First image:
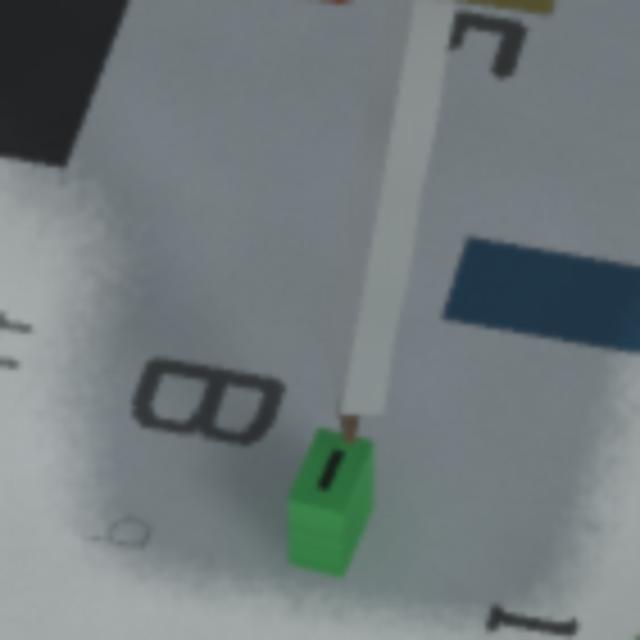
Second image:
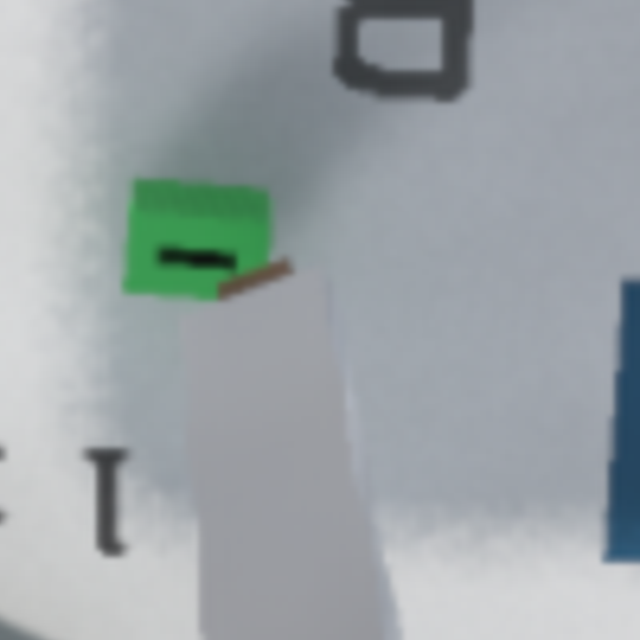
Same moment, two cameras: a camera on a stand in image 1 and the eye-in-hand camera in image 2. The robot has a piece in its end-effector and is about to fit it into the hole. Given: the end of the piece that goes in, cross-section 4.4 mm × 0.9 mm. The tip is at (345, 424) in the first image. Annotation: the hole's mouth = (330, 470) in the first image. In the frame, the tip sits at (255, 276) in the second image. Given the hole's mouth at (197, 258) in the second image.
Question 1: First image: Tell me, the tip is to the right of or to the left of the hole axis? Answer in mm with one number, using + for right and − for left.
1

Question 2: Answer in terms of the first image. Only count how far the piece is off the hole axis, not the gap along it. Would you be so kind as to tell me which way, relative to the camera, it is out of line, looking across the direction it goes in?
Away from the camera

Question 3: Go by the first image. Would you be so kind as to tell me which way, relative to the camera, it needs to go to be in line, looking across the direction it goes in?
Toward the camera

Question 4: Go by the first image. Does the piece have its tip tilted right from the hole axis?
no

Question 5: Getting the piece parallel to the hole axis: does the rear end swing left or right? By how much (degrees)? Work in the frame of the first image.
7° left

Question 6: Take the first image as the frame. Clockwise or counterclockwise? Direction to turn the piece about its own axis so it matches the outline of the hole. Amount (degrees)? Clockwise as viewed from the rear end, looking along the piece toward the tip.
27° clockwise

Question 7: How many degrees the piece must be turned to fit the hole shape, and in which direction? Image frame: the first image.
27° clockwise
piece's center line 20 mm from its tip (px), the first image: (376, 253)
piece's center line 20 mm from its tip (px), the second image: (275, 431)
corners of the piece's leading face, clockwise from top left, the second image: (216, 283), (288, 256), (293, 269), (222, 296)
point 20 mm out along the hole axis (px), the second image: (195, 366)
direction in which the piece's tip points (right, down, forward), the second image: [-0.01, -0.48, 0.88]
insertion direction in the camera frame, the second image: [0.03, -0.38, 0.93]
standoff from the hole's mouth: 2 mm
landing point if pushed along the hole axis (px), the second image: (254, 266)
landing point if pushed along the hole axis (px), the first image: (345, 441)

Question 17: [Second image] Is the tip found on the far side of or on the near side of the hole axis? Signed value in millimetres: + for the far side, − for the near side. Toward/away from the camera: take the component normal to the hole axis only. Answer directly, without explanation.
1

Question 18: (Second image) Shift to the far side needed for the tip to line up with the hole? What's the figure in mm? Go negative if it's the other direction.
-1
